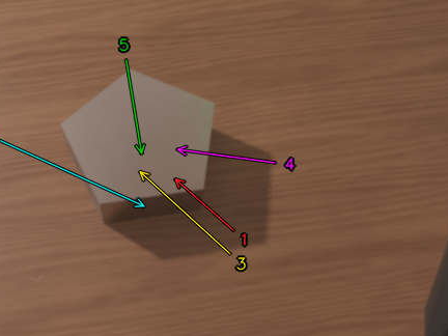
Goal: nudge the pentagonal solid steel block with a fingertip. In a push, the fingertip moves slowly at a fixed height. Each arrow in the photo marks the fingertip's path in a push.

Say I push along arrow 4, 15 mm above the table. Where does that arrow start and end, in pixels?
From (275, 162) to (177, 149)

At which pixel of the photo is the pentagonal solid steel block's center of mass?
(142, 147)

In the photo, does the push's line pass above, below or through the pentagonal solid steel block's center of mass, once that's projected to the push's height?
Through it

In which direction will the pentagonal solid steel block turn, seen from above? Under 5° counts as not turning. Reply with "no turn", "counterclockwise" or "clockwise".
no turn
